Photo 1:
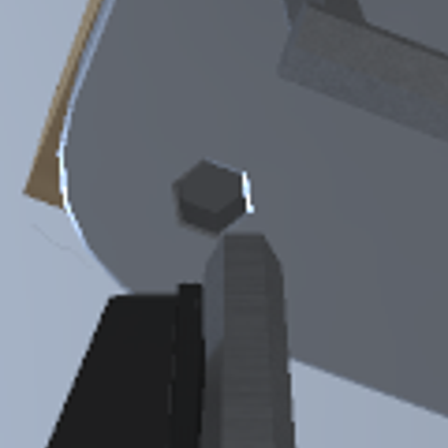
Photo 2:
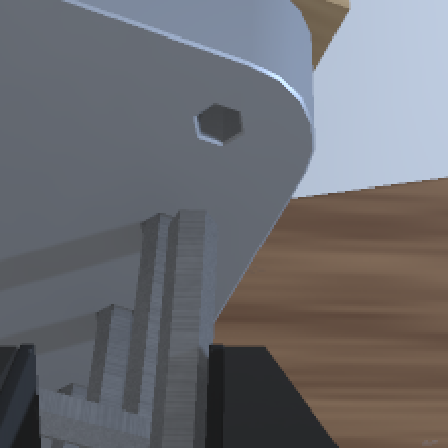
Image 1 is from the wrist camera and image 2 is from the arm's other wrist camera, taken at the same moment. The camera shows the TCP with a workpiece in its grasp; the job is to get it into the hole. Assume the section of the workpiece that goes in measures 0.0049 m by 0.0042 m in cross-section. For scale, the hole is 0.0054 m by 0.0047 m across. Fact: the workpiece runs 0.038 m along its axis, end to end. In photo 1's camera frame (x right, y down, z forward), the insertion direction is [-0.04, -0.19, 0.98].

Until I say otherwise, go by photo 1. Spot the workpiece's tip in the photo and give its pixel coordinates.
(243, 264)
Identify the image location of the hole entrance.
(211, 199)
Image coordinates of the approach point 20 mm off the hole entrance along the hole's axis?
(213, 286)
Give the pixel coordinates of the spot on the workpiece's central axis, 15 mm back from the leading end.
(245, 350)
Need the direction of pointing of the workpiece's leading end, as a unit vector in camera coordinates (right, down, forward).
[-0.02, -0.21, 0.98]
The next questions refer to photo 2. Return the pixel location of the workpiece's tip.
(193, 223)
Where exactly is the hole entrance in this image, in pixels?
(218, 125)
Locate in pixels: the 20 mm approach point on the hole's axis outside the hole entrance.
(210, 256)
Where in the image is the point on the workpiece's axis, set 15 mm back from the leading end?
(186, 336)
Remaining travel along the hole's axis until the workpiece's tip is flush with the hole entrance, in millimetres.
15.4 mm
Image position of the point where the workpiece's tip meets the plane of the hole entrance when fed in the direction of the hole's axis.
(201, 124)
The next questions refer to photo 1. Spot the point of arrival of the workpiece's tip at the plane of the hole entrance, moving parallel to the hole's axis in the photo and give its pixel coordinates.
(239, 199)
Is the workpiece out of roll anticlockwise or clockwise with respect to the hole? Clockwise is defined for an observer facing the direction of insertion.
Anticlockwise
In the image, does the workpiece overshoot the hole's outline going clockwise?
No.
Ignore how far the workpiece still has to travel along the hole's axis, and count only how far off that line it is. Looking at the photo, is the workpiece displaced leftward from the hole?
No
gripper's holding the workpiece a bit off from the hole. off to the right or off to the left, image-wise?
to the right
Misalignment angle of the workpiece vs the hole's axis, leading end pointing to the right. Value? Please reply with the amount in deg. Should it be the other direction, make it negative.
1
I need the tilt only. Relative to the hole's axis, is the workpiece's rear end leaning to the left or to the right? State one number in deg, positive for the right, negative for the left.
-1
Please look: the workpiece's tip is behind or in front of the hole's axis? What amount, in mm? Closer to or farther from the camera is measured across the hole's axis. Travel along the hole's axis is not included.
0.1 mm behind
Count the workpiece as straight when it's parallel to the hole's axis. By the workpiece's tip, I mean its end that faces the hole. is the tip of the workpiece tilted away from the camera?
no
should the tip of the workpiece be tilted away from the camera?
yes
